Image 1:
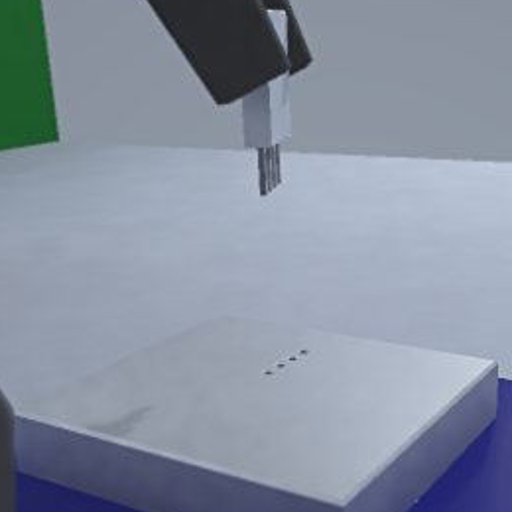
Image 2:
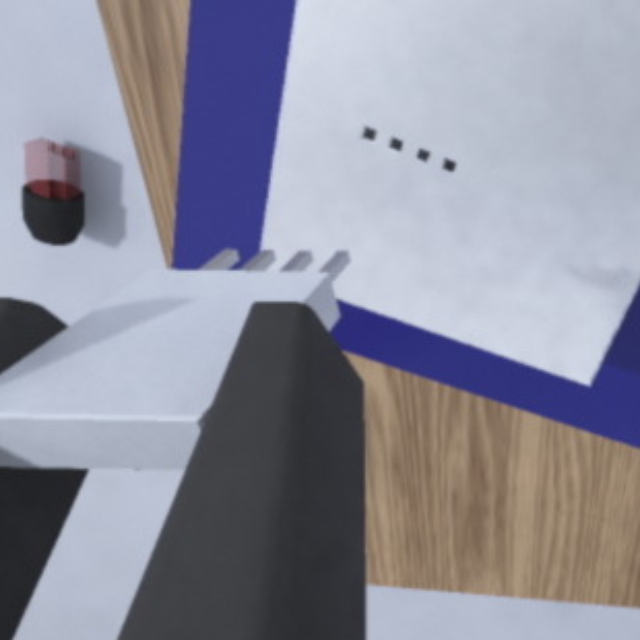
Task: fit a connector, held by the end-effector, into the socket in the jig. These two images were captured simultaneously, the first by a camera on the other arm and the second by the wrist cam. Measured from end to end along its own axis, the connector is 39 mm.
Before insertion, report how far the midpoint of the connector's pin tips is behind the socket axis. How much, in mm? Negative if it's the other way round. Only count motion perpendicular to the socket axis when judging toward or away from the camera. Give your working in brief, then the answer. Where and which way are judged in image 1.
Image 1: tip at (271, 189), socket at (286, 361)
Image 2: tip at (288, 255), socket at (409, 150)
Let g be the gap along the axis, d the offset away from image 1's camera, and s the offset to the right in image 1
s ≈ -1.7 mm
In image 1 it looks 39.9 mm out along the axis: 0.93 g + 0.36 d = 39.9
In image 2 it looks 21.7 mm out along the axis: 0.4 g + 0.81 d - 0.44 s = 21.7
Solving: g = 40.7 mm, d = 5.8 mm
=> +5.8

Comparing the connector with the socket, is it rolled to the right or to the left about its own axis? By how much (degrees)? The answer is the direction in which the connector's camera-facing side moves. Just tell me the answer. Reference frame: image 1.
22° right

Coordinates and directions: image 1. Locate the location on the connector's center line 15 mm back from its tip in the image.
(267, 122)

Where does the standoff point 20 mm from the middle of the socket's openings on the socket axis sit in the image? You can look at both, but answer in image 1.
(282, 281)

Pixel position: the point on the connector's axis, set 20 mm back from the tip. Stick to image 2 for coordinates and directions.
(206, 331)

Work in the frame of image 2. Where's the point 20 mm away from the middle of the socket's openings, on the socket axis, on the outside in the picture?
(373, 185)

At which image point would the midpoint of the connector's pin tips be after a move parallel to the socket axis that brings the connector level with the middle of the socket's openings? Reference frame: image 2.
(383, 165)

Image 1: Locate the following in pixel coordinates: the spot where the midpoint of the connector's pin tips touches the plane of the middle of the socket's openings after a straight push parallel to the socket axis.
(279, 353)

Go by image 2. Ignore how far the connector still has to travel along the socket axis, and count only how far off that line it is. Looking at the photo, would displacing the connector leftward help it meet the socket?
No
